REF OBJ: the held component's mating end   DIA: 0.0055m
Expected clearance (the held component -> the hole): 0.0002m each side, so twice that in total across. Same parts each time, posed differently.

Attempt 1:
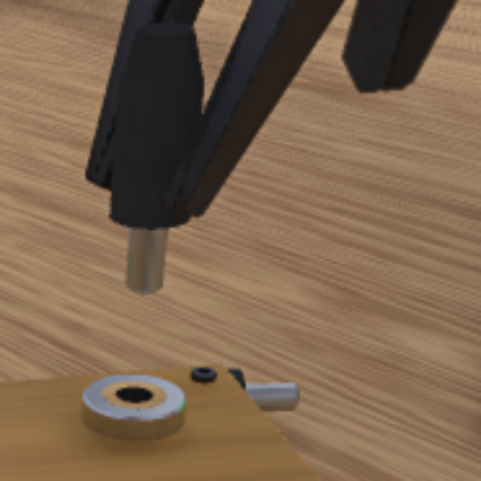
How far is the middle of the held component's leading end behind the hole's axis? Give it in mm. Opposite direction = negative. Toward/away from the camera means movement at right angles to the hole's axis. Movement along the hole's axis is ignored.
0
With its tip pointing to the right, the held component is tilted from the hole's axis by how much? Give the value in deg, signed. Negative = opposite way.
0
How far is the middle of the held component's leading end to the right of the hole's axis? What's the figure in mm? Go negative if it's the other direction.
0
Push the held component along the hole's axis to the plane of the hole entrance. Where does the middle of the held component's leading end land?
[134, 394]

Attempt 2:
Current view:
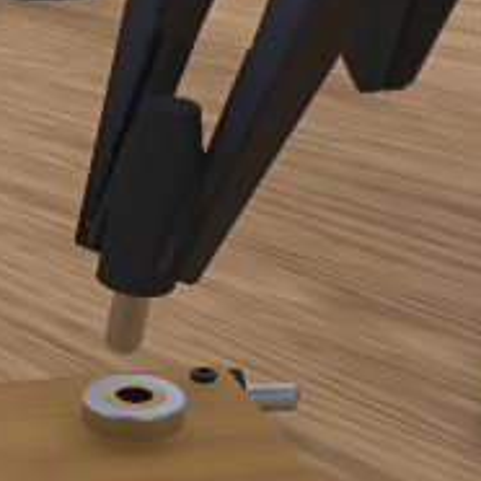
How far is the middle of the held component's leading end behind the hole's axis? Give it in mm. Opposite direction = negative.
-2
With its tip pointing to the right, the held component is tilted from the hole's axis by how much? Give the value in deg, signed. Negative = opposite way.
-7
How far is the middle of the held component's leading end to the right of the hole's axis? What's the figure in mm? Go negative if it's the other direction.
-3
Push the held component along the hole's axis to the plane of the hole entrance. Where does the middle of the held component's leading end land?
[117, 401]

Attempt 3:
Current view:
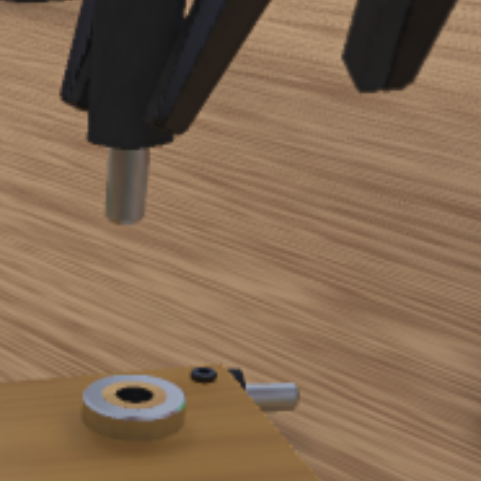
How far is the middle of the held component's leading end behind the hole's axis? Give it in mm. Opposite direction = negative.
-8
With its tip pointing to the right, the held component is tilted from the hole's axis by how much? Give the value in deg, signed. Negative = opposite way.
0
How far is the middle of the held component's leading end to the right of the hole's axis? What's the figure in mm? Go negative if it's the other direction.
-3
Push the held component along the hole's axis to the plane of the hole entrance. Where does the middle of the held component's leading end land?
[109, 416]

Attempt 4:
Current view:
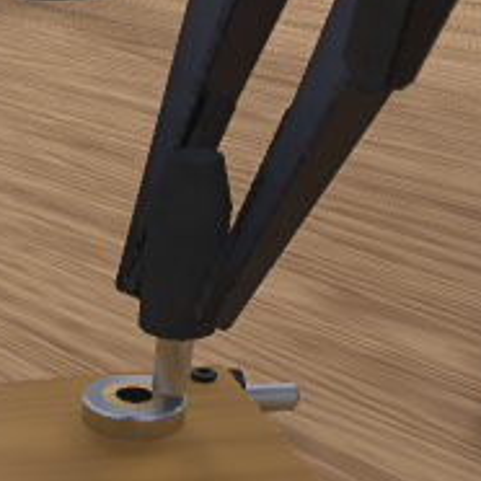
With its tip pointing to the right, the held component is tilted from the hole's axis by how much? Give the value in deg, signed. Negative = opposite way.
-1
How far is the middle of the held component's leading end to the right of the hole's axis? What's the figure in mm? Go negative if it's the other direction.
5
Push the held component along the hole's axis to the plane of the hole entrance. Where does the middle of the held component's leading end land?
[169, 395]

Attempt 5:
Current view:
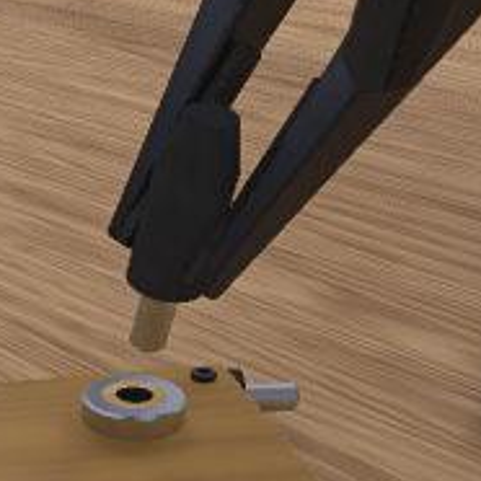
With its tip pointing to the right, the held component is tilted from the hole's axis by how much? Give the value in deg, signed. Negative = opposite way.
-9
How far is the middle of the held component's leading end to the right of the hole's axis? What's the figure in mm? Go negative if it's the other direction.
1
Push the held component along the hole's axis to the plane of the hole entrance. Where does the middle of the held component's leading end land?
[141, 394]

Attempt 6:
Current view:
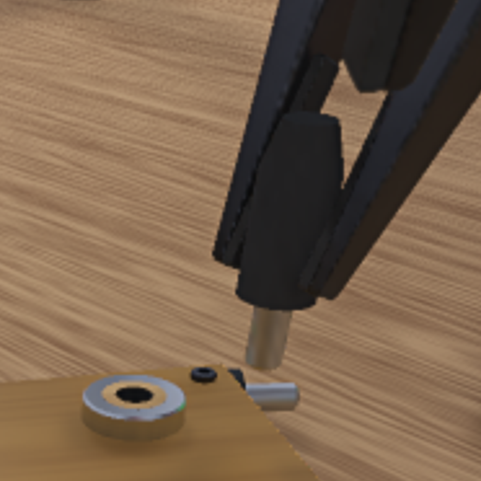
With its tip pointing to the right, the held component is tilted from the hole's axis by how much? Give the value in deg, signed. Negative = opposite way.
-3
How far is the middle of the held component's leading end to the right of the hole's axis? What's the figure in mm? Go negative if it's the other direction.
18
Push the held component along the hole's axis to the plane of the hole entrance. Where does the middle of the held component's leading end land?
[257, 397]

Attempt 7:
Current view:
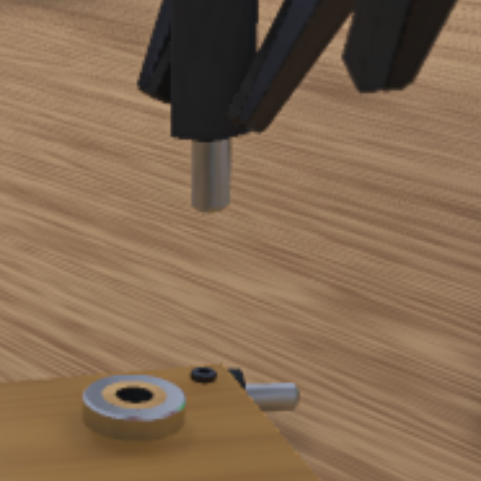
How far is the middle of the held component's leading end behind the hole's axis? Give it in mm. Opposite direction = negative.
6
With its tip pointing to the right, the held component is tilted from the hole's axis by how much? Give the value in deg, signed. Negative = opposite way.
5
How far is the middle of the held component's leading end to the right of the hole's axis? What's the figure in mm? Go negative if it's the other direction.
8
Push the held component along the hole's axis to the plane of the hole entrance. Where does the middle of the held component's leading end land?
[191, 381]

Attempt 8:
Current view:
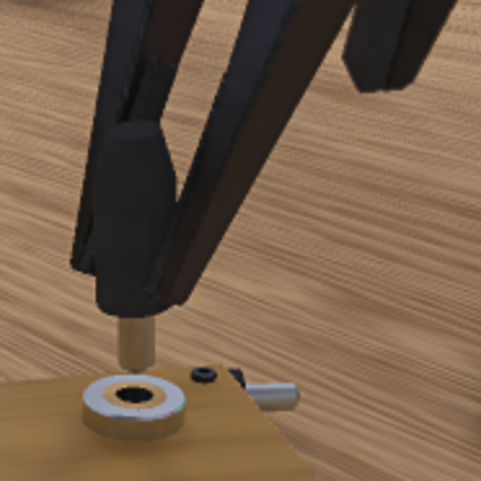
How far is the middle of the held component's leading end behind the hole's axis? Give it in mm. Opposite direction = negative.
-1
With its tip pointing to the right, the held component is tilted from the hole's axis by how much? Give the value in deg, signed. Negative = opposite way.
5
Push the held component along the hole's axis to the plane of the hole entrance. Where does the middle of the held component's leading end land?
[134, 398]
